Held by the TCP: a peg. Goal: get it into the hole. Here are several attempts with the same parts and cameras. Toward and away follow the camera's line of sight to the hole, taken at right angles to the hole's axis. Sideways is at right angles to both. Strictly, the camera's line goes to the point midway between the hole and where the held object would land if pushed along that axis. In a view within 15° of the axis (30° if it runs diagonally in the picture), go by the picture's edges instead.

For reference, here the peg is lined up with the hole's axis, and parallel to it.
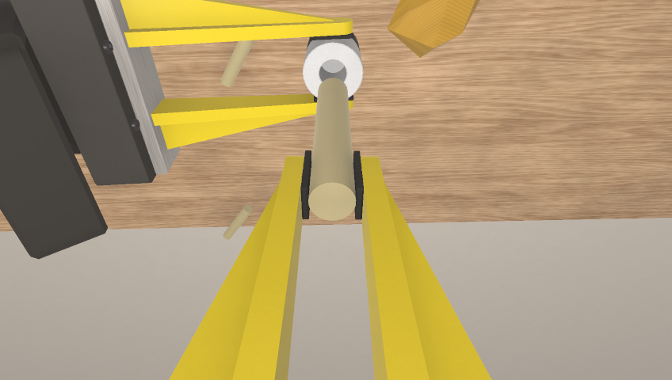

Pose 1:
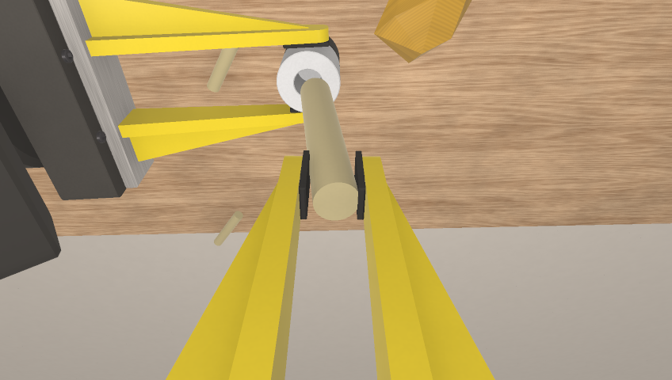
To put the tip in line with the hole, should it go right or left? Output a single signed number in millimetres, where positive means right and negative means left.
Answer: -3
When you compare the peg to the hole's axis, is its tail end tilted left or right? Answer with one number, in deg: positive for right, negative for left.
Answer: 6
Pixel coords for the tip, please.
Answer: (315, 92)
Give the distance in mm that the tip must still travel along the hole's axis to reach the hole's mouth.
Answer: 11 mm

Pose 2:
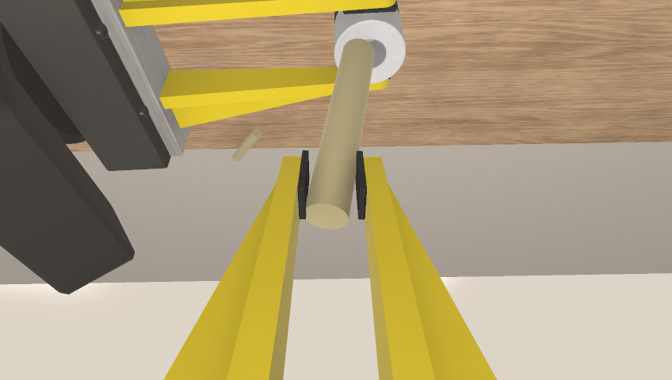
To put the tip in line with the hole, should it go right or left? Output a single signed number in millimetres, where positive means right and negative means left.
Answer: 4
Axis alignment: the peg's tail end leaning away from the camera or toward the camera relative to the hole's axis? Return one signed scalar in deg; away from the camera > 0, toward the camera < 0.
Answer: 1
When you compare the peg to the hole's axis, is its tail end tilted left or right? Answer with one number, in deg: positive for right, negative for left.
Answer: -9
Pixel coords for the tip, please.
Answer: (358, 53)
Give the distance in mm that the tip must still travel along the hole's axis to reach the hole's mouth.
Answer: 2 mm

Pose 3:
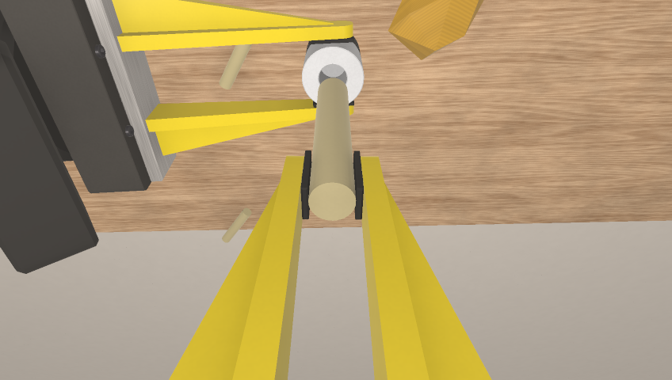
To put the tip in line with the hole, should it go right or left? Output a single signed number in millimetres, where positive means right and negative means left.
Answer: 0
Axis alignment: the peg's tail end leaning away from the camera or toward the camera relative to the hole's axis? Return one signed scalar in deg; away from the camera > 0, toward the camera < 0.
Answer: 0
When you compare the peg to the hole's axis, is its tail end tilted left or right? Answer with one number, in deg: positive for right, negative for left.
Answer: 0
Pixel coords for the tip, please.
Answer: (332, 92)
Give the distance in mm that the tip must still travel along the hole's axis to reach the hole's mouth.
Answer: 15 mm

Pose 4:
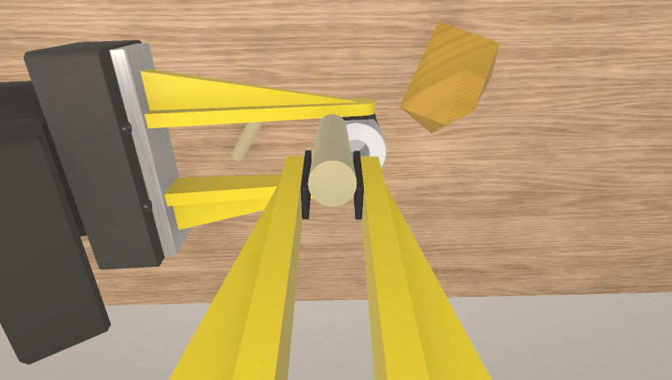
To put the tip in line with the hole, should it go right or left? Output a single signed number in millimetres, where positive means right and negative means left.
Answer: 9
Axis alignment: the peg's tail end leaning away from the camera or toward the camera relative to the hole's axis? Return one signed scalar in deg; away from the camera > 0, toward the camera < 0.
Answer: -6
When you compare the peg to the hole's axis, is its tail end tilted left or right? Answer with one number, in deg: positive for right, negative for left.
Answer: 1
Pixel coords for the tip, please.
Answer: (332, 128)
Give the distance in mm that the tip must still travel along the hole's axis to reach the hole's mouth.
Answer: 1 mm

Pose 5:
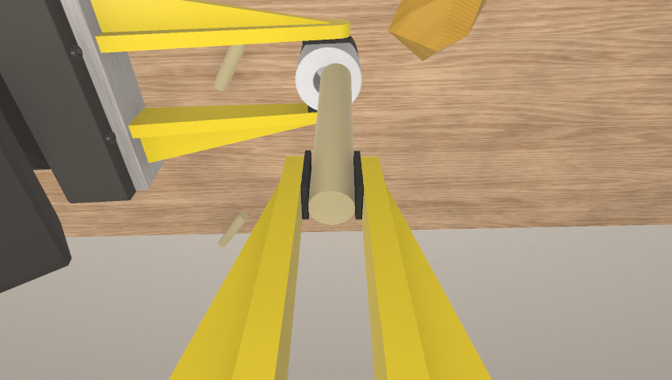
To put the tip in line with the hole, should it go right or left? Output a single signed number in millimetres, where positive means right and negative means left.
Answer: -3
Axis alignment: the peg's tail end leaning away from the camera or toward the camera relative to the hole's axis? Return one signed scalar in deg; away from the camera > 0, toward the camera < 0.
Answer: 6
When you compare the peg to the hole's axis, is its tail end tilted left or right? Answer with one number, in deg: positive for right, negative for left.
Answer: -1
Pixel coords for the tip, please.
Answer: (335, 78)
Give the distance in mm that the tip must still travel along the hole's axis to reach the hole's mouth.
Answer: 4 mm

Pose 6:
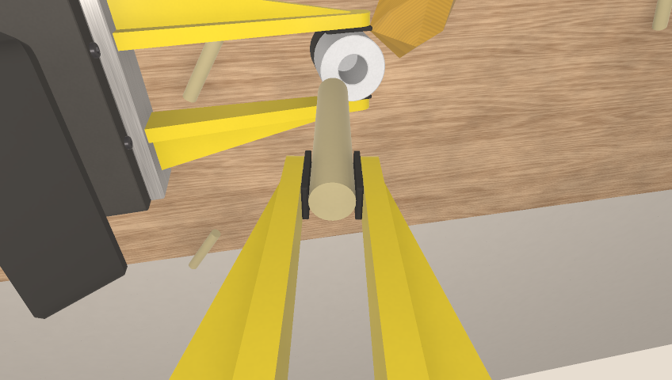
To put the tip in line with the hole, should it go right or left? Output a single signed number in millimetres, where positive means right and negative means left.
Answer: 11
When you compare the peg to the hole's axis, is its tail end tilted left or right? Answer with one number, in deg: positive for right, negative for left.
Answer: -10
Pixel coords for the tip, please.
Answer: (332, 92)
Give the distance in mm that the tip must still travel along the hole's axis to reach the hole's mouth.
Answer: 6 mm

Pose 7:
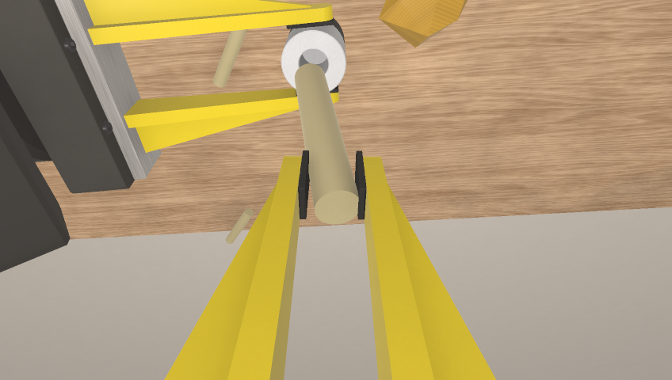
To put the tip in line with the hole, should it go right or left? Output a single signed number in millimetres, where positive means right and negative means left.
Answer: 1
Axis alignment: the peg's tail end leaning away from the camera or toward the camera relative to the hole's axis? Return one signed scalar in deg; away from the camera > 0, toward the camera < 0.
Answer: 5
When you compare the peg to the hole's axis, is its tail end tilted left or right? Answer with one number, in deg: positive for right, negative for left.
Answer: 9
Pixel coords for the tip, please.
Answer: (309, 78)
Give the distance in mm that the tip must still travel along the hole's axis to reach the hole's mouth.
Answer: 12 mm
